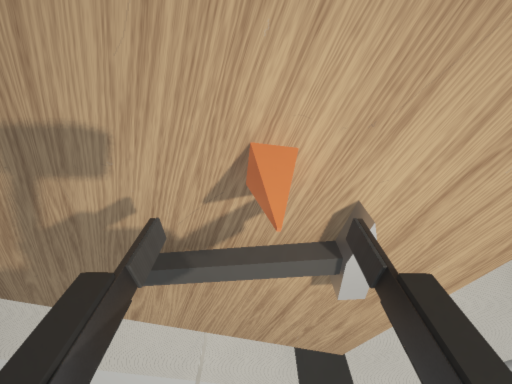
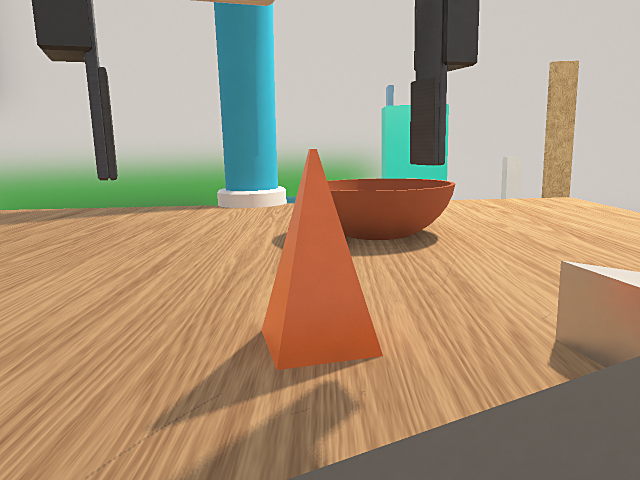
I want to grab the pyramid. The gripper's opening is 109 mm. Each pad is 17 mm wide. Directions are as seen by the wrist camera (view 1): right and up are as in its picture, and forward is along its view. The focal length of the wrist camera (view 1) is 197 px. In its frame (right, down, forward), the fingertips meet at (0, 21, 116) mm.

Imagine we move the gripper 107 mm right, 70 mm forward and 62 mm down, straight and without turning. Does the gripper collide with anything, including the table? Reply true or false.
false
